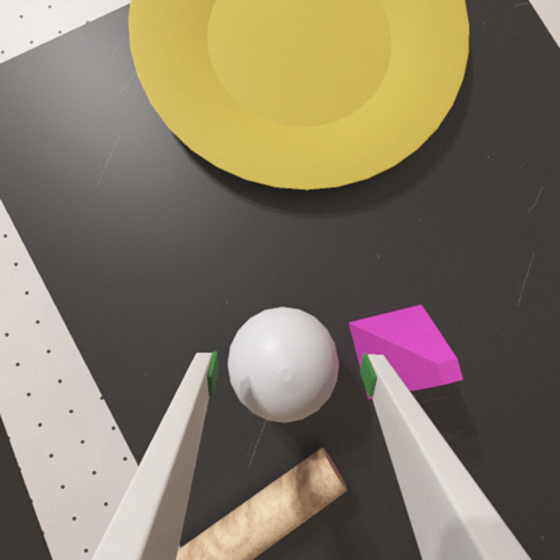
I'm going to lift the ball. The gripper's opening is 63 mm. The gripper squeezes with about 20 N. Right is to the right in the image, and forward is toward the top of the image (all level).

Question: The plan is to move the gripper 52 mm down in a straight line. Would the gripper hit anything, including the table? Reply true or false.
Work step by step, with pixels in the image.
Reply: Path of the gripper's tip: (290, 361) to (284, 345)
Height above the table: 70 mm to 19 mm
After 35 mm, a finger hits the ball at (229, 356).
Answer: true
